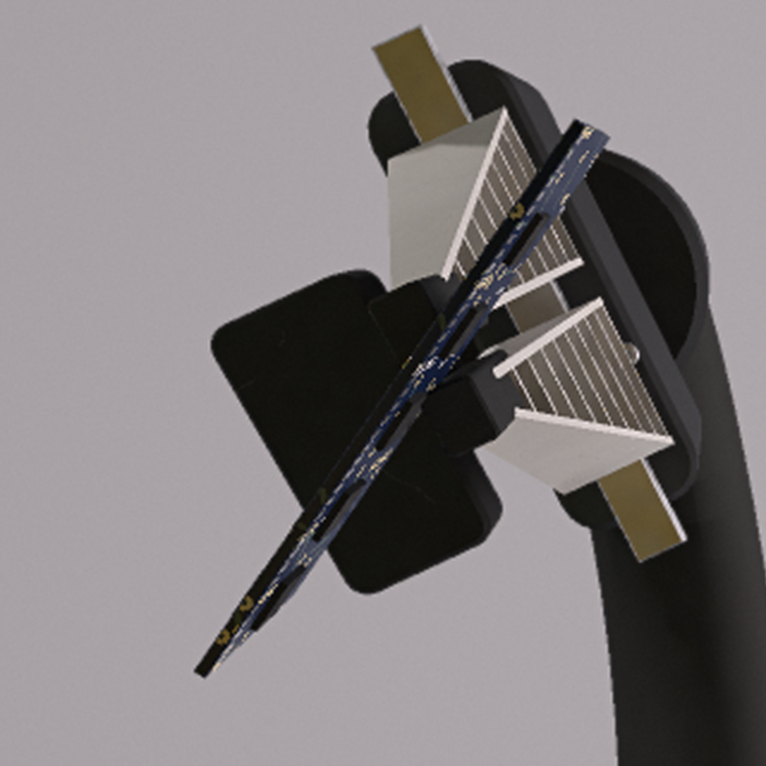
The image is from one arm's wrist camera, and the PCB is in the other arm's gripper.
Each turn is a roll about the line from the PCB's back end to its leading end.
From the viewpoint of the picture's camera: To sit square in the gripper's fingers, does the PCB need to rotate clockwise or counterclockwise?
clockwise
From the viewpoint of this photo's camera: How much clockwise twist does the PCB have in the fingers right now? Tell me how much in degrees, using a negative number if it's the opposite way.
-29.0
